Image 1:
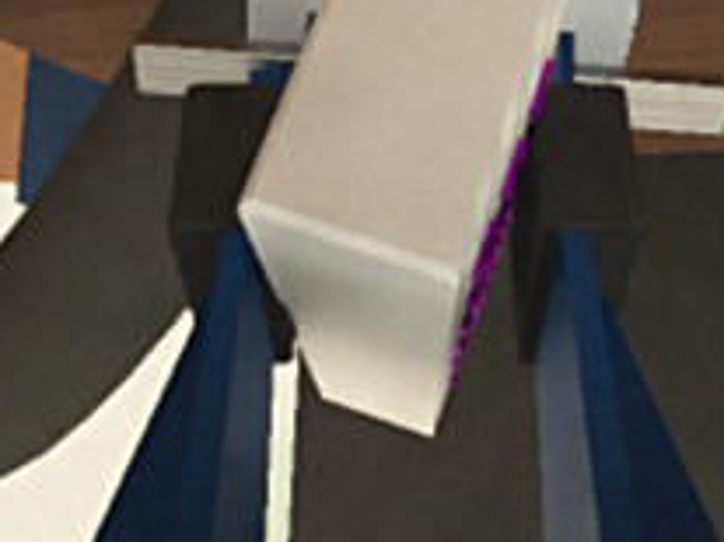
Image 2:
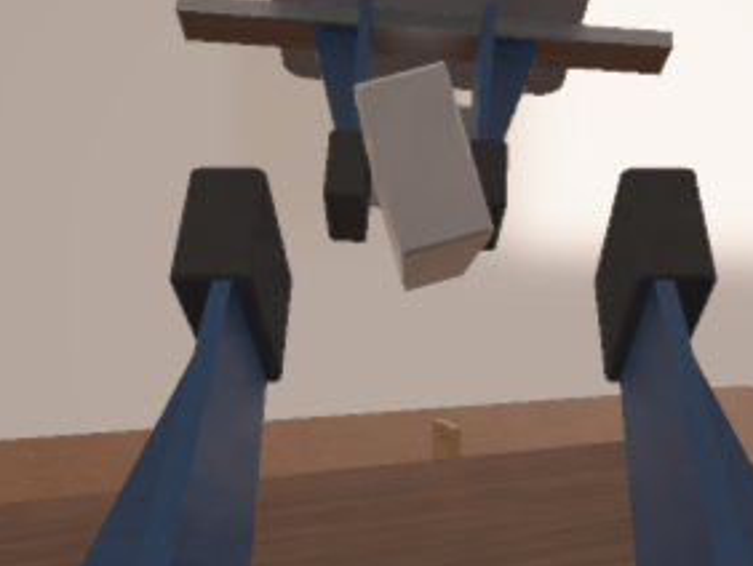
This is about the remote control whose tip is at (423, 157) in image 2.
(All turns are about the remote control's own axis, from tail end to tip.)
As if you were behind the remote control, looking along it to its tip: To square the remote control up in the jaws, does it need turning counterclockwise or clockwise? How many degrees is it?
Counterclockwise, 20°
